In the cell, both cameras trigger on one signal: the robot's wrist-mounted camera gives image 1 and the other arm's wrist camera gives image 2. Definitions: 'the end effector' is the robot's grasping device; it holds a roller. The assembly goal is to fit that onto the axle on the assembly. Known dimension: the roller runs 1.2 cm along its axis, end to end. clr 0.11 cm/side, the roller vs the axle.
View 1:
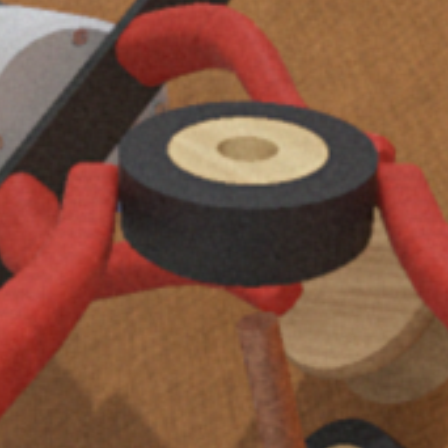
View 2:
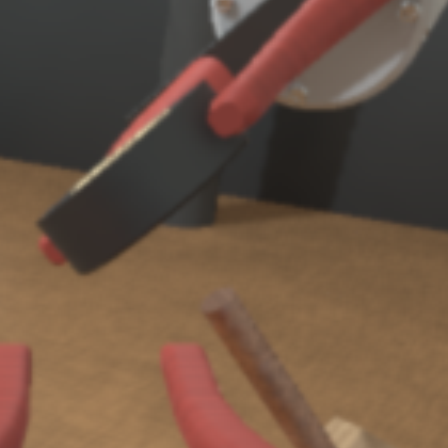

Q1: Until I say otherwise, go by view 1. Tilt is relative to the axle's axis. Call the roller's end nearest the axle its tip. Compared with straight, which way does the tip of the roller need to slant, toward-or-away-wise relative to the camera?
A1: Toward the camera

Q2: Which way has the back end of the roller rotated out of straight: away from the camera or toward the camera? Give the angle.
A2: Toward the camera, 9°

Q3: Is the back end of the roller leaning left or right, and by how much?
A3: Right, 12°

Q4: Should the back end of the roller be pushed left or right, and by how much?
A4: Left, 12°

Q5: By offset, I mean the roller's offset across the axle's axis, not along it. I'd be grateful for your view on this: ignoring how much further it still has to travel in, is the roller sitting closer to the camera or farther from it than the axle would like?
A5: closer

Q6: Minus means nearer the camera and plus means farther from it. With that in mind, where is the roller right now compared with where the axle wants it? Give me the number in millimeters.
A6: -4.6 mm
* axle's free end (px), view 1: (257, 321)
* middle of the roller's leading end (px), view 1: (245, 224)
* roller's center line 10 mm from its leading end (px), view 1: (247, 161)
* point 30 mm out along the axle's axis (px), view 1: (216, 134)
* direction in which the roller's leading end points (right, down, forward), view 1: [0.00, 0.92, 0.40]
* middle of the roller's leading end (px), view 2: (163, 207)
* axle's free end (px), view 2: (216, 299)
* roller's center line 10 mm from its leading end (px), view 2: (125, 161)
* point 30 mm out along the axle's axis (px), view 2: (121, 156)
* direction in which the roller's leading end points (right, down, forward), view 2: [0.65, 0.75, 0.11]
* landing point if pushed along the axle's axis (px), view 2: (215, 286)
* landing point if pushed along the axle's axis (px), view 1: (268, 332)
